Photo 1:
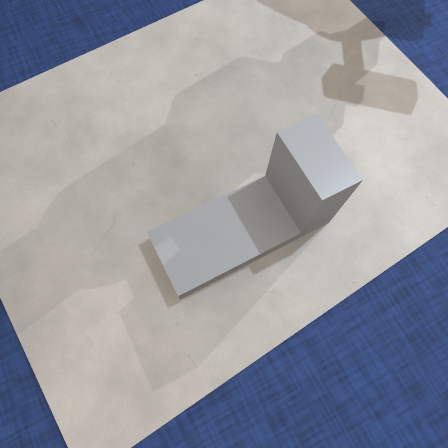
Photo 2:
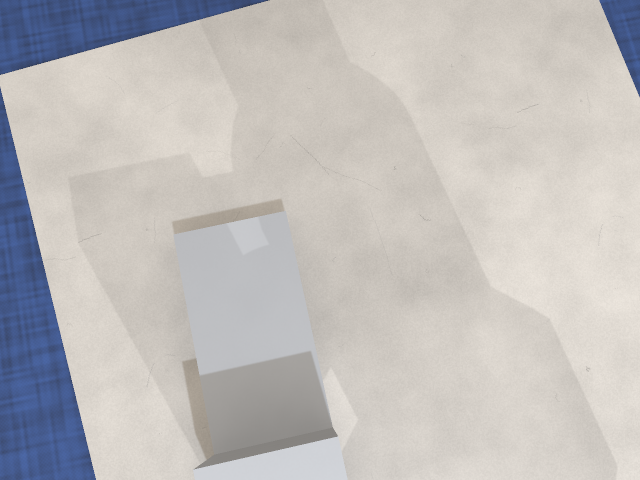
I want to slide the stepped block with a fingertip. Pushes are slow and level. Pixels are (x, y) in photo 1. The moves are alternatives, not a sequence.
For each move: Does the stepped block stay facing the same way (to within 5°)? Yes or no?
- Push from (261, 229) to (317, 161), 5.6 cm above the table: No
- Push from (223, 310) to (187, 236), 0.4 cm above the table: No
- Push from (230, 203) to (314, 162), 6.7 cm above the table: Yes
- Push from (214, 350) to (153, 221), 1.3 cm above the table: No
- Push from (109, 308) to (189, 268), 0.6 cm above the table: Yes
